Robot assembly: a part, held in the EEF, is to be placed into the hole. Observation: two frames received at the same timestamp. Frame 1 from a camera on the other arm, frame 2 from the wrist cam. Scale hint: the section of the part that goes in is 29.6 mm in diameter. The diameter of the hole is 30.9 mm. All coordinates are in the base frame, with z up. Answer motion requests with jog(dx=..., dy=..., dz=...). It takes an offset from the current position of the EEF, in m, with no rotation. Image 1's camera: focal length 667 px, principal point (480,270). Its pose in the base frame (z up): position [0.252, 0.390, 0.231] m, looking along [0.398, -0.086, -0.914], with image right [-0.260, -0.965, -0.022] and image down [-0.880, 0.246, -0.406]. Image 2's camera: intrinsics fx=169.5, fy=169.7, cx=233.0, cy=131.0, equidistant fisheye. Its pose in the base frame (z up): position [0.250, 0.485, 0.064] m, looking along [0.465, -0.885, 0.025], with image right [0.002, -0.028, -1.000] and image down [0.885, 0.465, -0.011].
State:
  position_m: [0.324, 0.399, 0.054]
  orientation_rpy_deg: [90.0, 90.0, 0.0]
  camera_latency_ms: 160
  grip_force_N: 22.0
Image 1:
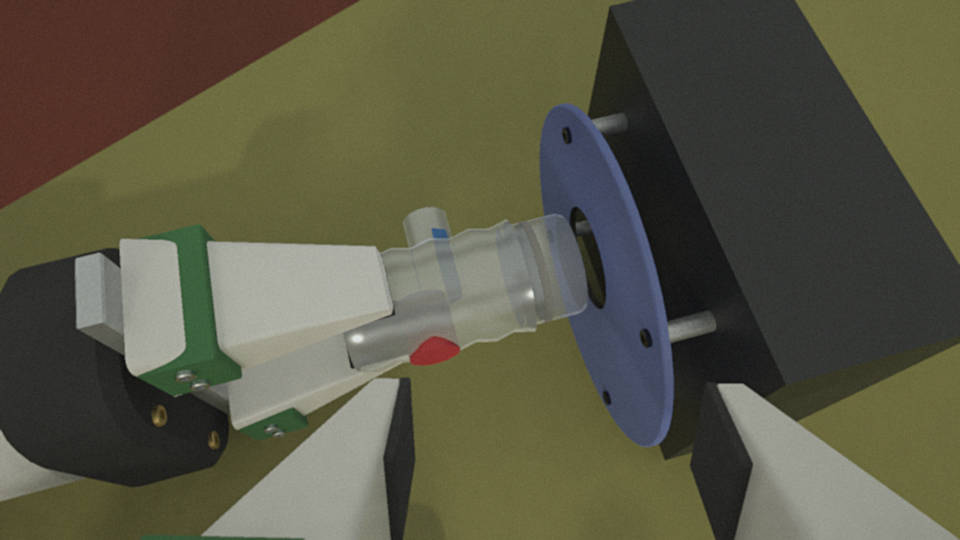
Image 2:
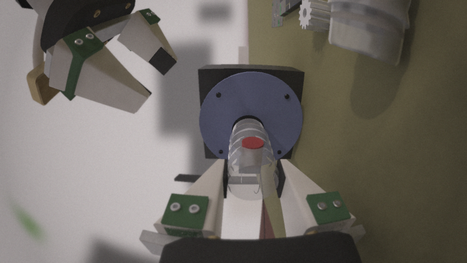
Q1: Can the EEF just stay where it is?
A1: jog(dx=0.000, dy=0.000, dz=0.000)
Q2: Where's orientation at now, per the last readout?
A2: [90.0, 90.0, 0.0]
